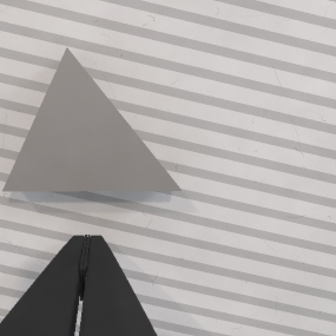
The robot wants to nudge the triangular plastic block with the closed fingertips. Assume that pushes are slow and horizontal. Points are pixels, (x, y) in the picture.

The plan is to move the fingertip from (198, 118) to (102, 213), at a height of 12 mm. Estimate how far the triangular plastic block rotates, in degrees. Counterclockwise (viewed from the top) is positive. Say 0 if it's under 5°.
-53
